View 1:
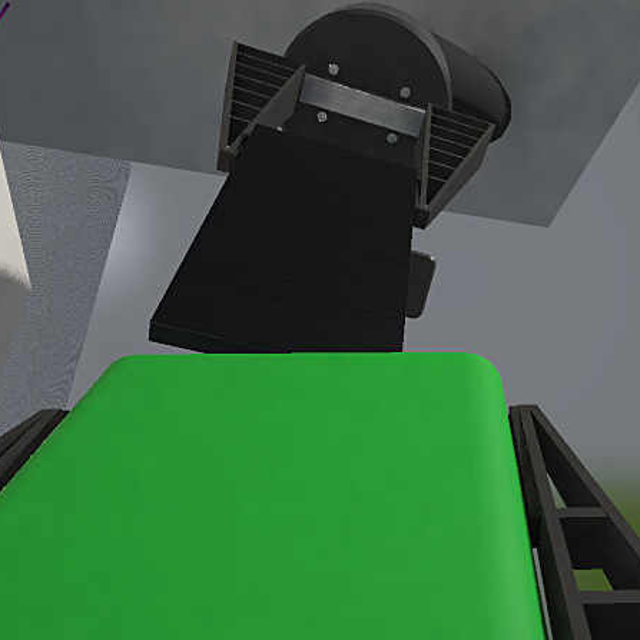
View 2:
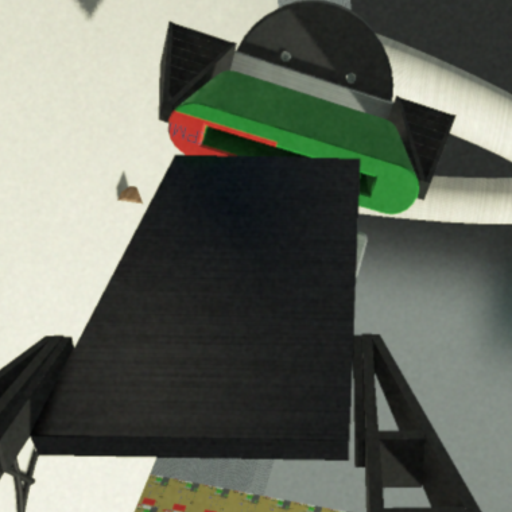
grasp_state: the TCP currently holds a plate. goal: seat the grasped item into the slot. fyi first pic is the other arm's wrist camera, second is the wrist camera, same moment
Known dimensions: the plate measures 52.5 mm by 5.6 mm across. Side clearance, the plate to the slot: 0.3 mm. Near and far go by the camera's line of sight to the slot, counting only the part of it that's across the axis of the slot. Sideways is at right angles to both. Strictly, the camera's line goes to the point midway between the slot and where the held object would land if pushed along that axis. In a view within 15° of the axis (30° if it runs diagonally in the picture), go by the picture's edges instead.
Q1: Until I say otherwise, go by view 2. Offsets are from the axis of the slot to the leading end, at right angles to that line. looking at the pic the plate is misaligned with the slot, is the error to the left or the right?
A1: to the left

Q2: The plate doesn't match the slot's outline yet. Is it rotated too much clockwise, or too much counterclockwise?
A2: It's rotated too much counterclockwise.

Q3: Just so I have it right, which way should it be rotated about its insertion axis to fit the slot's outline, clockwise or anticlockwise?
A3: Clockwise

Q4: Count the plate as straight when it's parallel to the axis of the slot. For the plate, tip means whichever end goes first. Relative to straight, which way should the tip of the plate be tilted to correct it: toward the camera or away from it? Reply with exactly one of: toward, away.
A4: away

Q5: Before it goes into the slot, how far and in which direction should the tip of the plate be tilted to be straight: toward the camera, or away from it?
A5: 14° away from the camera

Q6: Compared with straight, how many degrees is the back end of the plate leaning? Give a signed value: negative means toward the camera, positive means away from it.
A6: +14°
